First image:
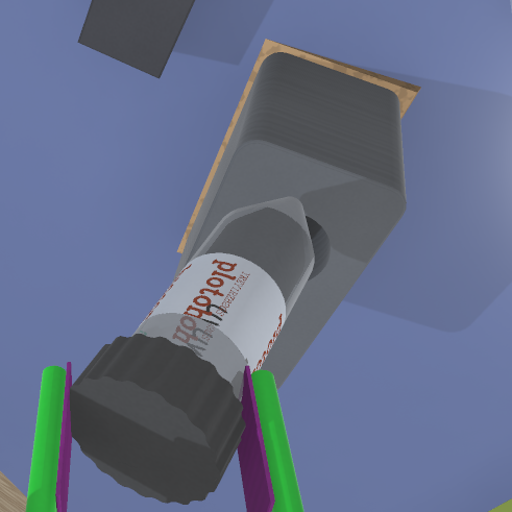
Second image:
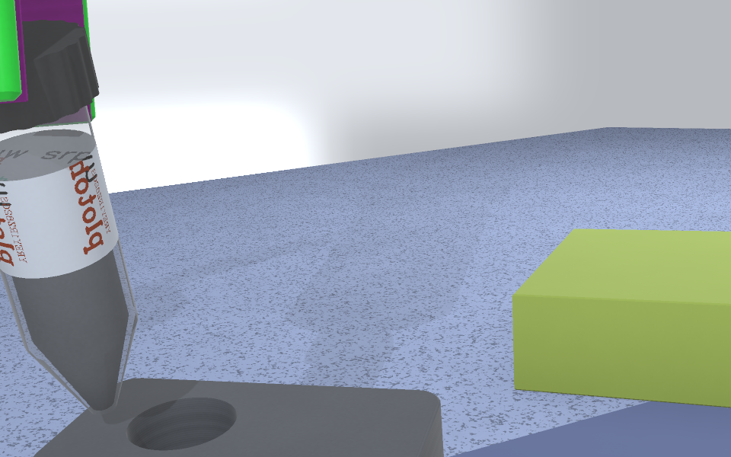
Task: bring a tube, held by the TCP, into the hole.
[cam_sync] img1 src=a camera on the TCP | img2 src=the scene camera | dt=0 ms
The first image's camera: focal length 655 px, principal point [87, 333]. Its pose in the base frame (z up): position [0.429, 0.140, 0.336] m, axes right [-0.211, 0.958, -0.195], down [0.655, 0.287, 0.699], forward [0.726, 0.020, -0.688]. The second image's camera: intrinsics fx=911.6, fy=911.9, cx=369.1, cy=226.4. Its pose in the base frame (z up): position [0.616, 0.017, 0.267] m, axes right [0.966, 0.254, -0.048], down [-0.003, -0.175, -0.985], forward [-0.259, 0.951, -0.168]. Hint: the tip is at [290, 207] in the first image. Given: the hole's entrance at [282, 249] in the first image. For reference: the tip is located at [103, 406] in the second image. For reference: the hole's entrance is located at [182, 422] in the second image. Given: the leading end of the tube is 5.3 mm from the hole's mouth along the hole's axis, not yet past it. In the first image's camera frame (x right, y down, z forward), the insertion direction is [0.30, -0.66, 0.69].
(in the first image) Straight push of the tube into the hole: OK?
Not yet. Tilt the tube's back end 13° to the right, pivoting on its tip. Shift the tube 16.1 mm away from the viewer. Then push it straight in.
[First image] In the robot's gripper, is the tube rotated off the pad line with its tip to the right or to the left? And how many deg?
28° right
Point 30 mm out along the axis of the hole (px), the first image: [270, 325]
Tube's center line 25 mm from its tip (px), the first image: [254, 263]
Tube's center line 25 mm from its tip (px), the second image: [76, 308]
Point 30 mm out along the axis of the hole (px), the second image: [162, 290]
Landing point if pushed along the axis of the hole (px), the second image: [107, 428]
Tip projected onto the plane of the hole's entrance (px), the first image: [292, 195]
